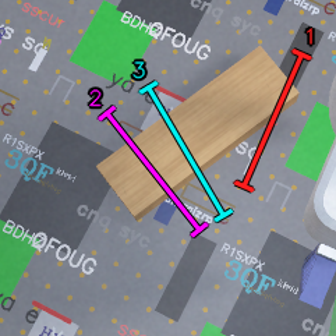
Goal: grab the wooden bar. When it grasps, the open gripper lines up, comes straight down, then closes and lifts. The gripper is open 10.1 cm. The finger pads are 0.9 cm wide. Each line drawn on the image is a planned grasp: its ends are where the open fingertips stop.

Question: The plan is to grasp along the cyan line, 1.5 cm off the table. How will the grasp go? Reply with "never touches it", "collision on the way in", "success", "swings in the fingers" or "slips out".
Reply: success
